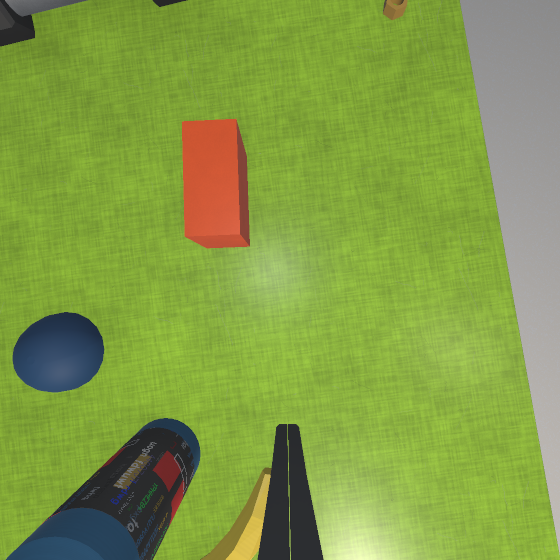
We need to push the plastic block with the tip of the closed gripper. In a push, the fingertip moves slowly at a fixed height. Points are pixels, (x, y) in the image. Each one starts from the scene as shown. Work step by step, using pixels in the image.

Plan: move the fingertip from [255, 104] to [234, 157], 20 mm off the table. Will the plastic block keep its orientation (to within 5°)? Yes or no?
Center of mass: [219, 191]
The line of the push goes through the center of mass.
That leaves almost no lever to turn it.
Answer: Yes

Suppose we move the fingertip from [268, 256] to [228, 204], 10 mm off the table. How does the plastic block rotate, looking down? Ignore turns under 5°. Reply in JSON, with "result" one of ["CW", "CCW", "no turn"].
Center of mass: [219, 191]
The line of the push goes through the center of mass.
The fingertip meets that side 55° from head-on, so it slides along it, and the force ends up left of the center of mass.
That turns it clockwise.
Answer: {"result": "CW"}
